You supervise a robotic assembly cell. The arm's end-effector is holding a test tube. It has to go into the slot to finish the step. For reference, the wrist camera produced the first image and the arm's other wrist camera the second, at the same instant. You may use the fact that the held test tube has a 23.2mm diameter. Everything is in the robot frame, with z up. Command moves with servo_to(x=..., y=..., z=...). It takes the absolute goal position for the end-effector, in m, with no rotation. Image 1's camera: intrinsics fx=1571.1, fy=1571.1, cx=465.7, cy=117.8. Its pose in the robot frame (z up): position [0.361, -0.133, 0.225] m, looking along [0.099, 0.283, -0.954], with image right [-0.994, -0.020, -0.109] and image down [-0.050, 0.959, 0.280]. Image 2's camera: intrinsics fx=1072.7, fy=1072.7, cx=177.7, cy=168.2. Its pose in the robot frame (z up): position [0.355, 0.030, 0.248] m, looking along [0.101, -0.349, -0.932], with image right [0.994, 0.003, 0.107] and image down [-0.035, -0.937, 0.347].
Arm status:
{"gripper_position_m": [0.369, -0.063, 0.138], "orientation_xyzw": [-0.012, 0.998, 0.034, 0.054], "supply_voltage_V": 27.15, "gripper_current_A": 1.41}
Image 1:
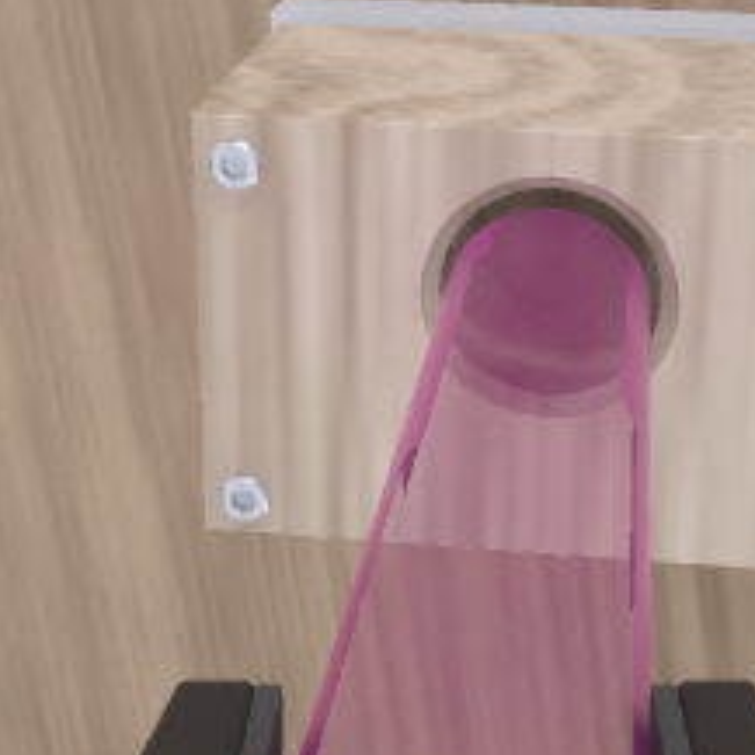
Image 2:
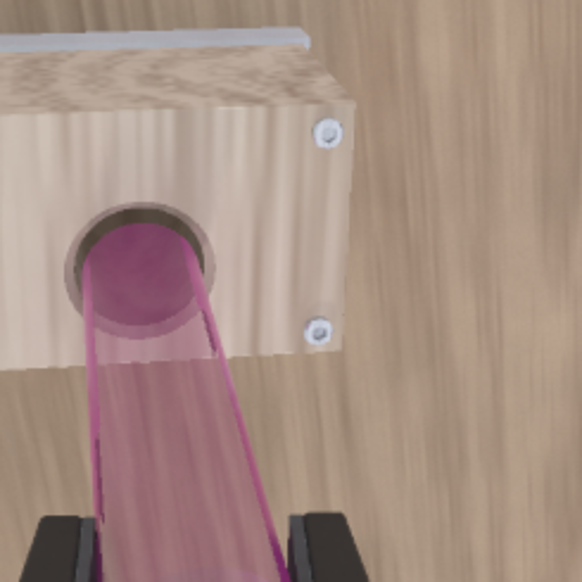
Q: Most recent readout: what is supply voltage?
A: 27.15 V
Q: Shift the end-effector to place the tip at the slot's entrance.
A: servo_to(x=0.369, y=-0.063, z=0.137)
